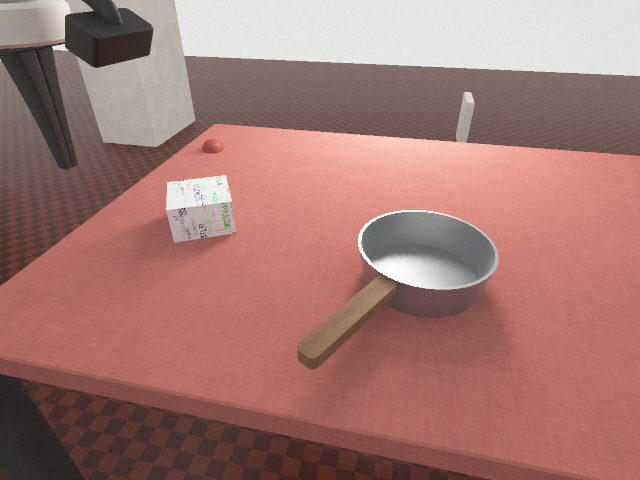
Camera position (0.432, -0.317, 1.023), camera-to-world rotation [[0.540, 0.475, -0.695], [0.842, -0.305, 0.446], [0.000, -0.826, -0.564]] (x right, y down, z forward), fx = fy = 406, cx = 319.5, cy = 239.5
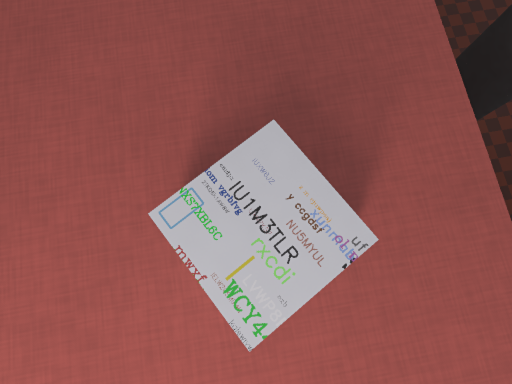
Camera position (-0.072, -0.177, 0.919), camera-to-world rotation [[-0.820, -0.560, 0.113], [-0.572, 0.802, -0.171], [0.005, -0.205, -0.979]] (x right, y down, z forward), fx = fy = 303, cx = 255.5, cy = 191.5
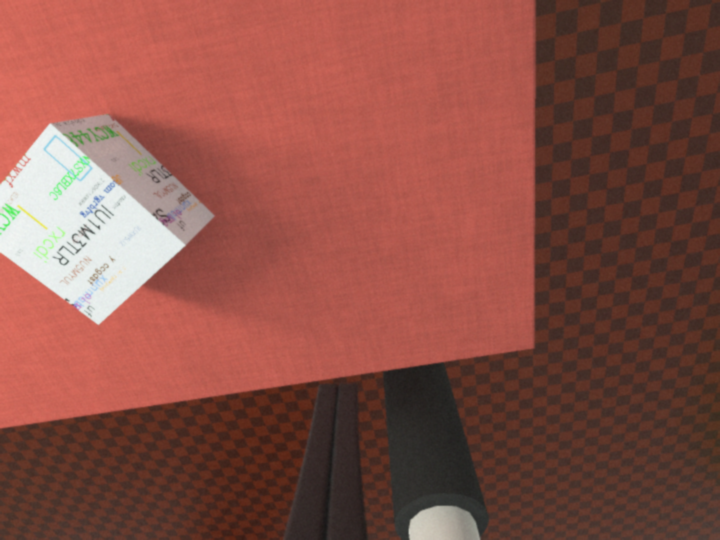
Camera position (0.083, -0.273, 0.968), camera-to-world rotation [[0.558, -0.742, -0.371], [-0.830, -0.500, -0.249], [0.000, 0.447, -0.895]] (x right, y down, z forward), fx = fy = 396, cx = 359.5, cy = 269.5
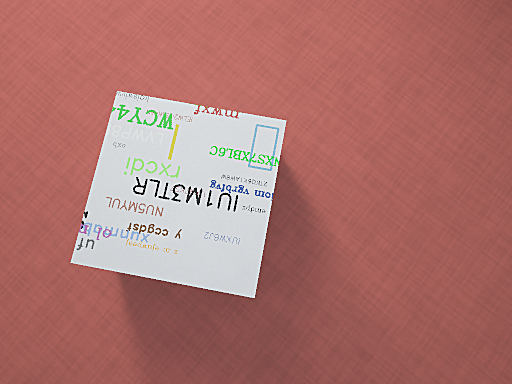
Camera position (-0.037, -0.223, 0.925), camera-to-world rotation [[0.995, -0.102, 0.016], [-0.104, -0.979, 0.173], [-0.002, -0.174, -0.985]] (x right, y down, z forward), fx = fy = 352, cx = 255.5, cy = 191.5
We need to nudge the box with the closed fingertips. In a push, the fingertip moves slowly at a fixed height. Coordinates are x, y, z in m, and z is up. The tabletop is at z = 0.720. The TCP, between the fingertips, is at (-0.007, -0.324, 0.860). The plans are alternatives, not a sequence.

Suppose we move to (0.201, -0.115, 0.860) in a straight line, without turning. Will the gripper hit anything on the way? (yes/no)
no

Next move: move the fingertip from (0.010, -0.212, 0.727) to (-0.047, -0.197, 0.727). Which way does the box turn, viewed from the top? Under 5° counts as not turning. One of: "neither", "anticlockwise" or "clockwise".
neither

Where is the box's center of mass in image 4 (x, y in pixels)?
(192, 197)

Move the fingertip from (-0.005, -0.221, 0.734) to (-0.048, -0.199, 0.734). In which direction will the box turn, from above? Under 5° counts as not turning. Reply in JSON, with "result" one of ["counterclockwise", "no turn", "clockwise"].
{"result": "no turn"}

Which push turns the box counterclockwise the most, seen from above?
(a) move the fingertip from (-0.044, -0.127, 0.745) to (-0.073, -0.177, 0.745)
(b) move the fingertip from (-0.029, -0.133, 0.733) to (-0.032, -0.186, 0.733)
(a)

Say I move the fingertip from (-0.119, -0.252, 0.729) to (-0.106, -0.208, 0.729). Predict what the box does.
It slides, and turns clockwise by about 15° (seen from above).

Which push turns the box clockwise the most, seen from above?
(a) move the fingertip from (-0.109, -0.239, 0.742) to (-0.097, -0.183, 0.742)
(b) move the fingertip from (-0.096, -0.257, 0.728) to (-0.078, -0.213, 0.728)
(a)

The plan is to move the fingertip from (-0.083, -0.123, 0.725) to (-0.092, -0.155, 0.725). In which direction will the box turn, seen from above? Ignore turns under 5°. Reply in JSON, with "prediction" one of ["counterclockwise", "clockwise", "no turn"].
{"prediction": "counterclockwise"}

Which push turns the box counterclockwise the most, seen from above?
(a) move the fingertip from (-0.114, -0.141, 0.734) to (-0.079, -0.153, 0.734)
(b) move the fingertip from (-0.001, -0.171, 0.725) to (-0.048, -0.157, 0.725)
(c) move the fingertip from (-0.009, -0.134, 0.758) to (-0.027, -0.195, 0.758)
(b)

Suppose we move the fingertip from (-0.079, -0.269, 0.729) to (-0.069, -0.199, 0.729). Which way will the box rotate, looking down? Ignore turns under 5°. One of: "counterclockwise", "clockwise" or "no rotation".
no rotation

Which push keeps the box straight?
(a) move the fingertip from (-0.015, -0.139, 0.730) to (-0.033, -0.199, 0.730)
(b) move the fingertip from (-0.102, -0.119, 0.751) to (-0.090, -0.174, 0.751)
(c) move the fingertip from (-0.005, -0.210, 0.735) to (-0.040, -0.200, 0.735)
(c)
